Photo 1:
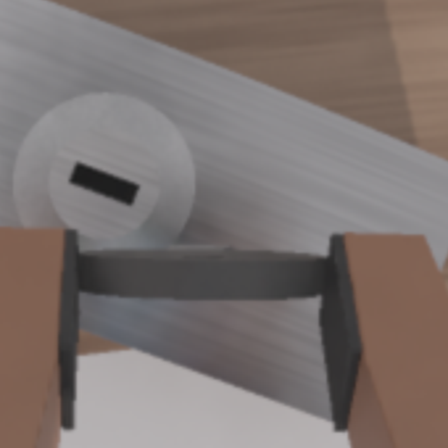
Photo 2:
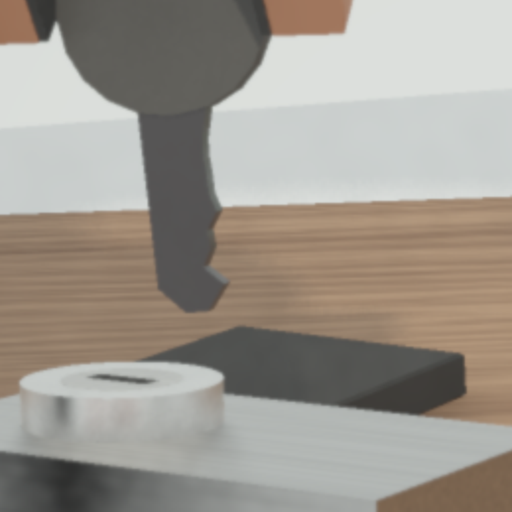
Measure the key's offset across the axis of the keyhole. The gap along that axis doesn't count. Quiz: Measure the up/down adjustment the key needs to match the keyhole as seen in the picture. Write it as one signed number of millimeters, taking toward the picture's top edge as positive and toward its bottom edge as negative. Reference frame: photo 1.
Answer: +8.7 mm
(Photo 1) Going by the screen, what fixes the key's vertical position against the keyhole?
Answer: Bring it higher
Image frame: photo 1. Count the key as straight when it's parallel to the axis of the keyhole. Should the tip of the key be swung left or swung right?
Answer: It should be swung left.
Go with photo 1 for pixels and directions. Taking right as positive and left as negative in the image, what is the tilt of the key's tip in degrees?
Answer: 6.0°
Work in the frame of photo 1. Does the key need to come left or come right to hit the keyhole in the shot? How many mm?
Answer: Left, 12.0 mm
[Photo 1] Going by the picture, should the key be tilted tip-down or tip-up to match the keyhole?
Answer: tip-up
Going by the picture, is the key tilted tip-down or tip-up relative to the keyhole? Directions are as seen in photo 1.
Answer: tip-down
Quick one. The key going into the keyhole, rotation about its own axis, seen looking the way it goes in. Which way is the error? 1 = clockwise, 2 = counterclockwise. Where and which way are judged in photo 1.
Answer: 2
